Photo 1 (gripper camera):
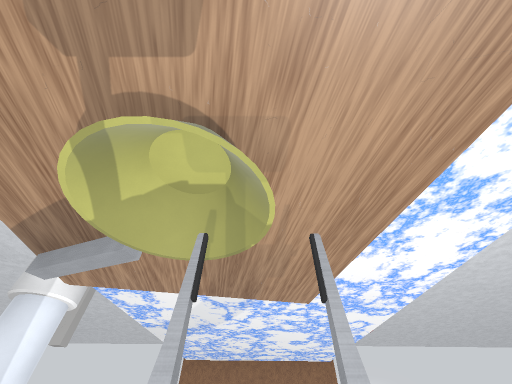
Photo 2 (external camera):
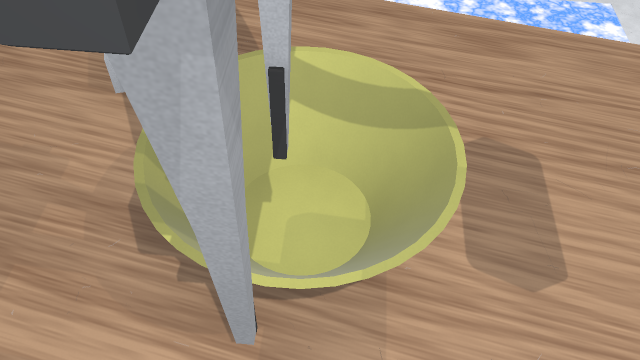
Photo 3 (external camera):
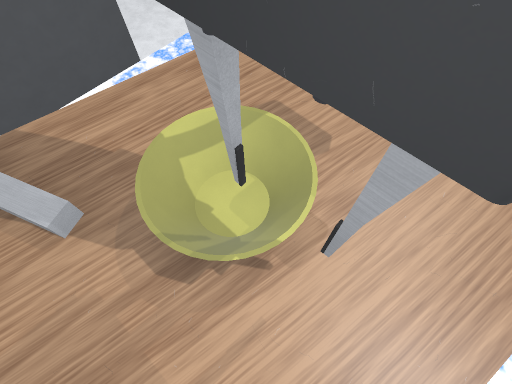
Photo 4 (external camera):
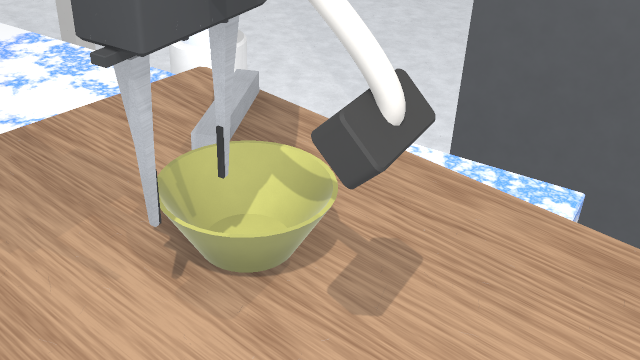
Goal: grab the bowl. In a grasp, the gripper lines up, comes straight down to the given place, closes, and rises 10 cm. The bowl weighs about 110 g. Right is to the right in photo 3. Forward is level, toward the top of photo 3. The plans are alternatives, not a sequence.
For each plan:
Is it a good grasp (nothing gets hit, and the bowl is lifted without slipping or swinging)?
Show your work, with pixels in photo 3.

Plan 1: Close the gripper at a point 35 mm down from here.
Open fingertips: (246, 209) and (312, 265)
Their height above the table: 29 mm
Way in: clear.
The fingers overlap it by 21 mm from their tips.
Width at the pads: 16 mm
Once gripped, the pads press on it about 15° from head-on.
Weight: about 110 g
Center of mass: (230, 190), 55 mm horizontally from the middle of where it's gripped
That's more twist than the pads can resist.
Answer: No.

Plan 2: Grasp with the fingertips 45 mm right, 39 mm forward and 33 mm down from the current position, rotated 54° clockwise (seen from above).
Open fingertips: (336, 222) and (335, 152)
Their height above the table: 30 mm
Way in: clear.
Between the pads: nothing. They close 15 mm to the side of it.
Answer: No.
